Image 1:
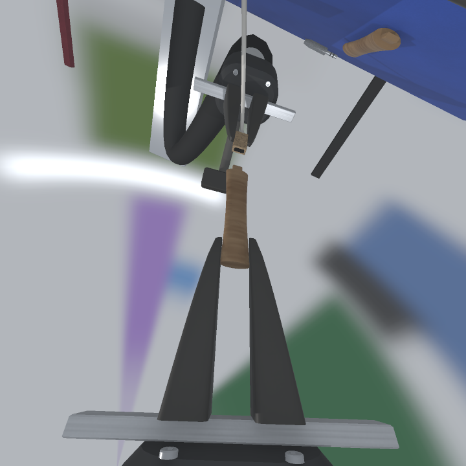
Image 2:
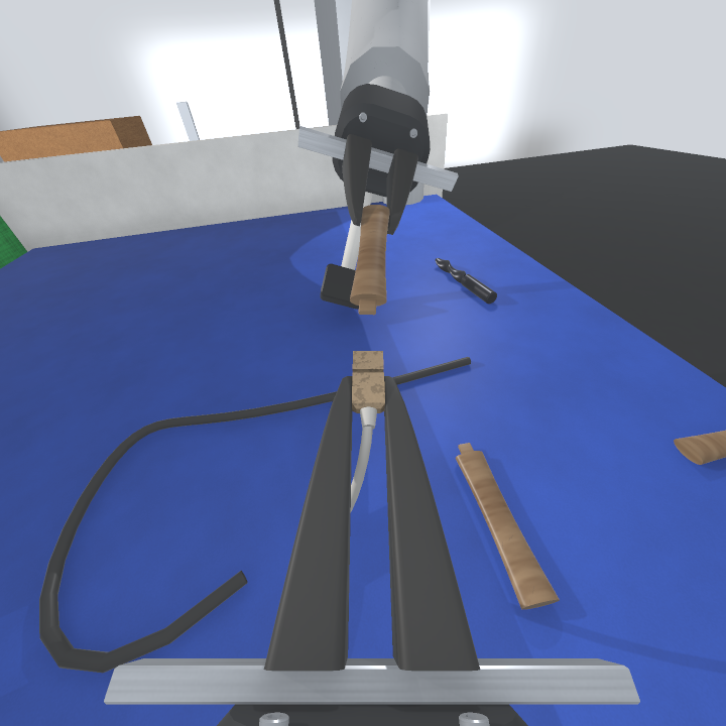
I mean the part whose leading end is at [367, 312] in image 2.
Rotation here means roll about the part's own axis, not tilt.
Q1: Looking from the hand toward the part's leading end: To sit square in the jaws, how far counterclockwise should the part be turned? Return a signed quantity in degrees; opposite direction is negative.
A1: +15.8
